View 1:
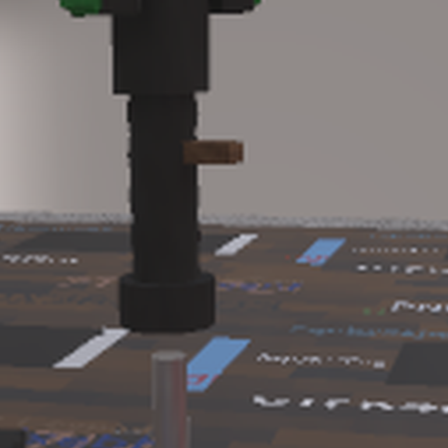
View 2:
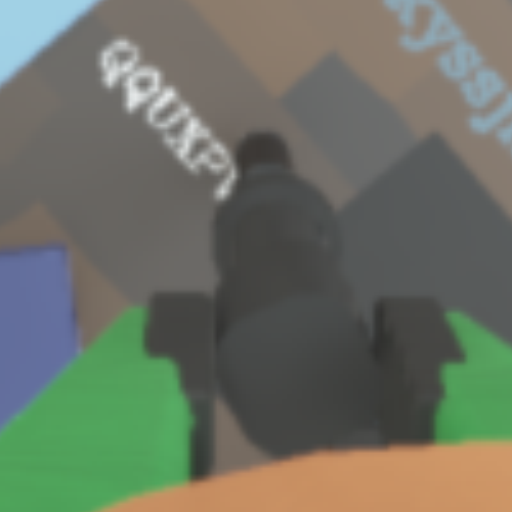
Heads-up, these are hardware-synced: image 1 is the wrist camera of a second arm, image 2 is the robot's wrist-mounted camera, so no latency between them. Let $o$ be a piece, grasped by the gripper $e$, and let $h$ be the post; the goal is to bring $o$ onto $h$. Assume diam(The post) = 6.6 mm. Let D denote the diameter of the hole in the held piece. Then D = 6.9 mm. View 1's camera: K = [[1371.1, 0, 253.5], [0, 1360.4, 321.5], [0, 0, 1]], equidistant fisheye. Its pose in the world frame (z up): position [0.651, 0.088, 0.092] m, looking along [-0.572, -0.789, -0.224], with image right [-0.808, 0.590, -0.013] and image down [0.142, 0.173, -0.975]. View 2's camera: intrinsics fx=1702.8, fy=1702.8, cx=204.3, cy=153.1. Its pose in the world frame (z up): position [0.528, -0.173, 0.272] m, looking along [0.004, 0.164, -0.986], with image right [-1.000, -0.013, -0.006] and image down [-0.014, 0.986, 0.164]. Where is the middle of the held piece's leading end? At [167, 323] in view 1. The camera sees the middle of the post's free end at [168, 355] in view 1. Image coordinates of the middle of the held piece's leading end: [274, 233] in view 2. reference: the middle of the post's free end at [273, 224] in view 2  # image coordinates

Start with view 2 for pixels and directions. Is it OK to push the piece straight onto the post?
Yes. It's lined up and straight, so guide it straight on.
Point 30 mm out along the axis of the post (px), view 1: [164, 197]
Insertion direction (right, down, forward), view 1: [0.01, 0.97, 0.22]
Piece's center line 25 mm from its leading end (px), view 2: [281, 274]
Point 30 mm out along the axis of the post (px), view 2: [281, 272]
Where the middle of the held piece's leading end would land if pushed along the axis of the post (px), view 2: [273, 224]
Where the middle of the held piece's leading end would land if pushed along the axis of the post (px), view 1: [168, 355]
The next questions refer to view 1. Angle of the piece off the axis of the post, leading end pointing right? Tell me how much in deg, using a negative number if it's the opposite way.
0.0
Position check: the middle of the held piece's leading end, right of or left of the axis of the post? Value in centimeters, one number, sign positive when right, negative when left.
0.0
